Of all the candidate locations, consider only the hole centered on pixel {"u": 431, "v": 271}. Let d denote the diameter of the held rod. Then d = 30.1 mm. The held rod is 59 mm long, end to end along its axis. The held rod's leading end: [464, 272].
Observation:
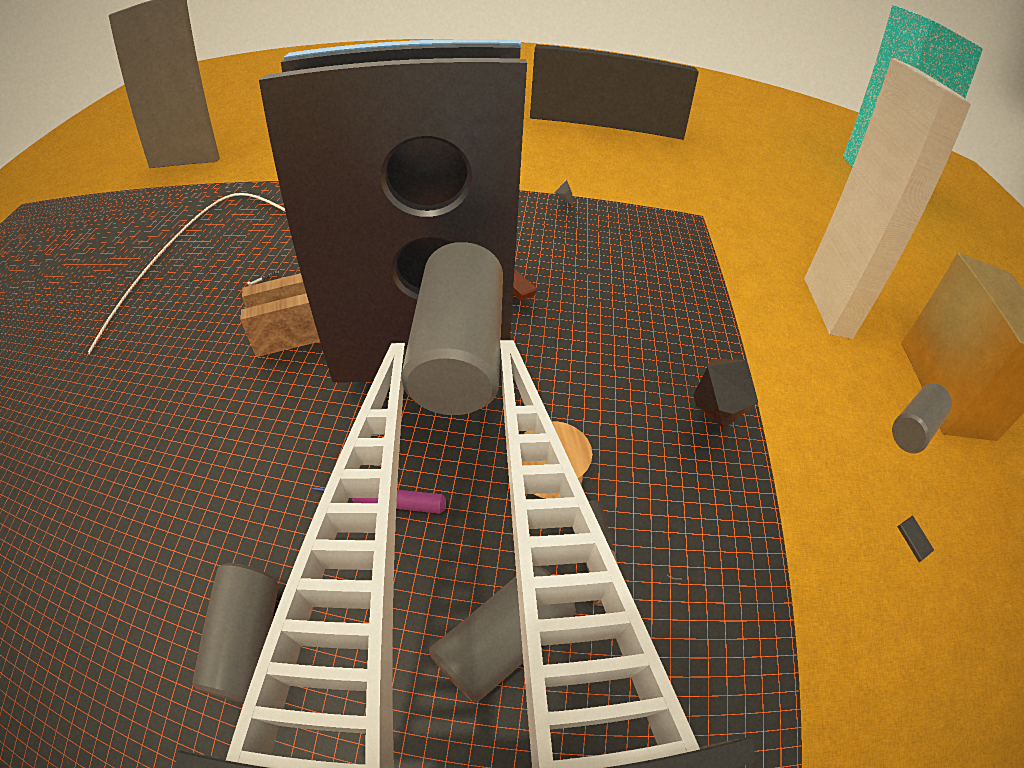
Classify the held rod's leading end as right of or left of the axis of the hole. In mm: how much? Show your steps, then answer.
Tip at [464, 272], hole at [431, 271]
Gap along the axis ≈ 19.8 mm
Pushed straight in, it lands at [464, 243]
Its miss has a component of 31.2 px right
Scale that way ≈ 2.37 px/mm
Offset = 31.2 / 2.37 = 13.2 mm
Answer: 13.2 mm right

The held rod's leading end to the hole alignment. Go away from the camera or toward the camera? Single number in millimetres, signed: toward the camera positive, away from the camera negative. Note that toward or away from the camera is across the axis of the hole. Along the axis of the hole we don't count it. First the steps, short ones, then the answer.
Tip at [464, 272], hole at [431, 271]
Gap along the axis ≈ 19.8 mm
Pushed straight in, it lands at [464, 243]
Its miss has a component of 28.3 px toward the camera
Scale that way ≈ 1.92 px/mm
Offset = 28.3 / 1.92 = 14.7 mm
Answer: -14.7

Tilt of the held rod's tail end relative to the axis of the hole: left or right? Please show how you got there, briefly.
Tip at [464, 272]
50 mm back along its center line: [451, 366]
If it were straight, that would be at [464, 367]
The difference has a component of 13.0 px left
At about 3.17 px/mm, that's 13.0 / 3.17 = 4.1 mm
Its tail end leans asin(4.1 / 50) = 5° that way, so its tip points right
Answer: left

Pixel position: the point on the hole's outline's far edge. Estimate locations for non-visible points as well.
[431, 299]

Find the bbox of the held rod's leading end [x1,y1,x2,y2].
[430, 244, 497, 298]

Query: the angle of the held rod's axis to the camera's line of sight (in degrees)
36

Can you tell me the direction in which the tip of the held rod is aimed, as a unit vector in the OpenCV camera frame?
[0.01, -0.75, 0.66]
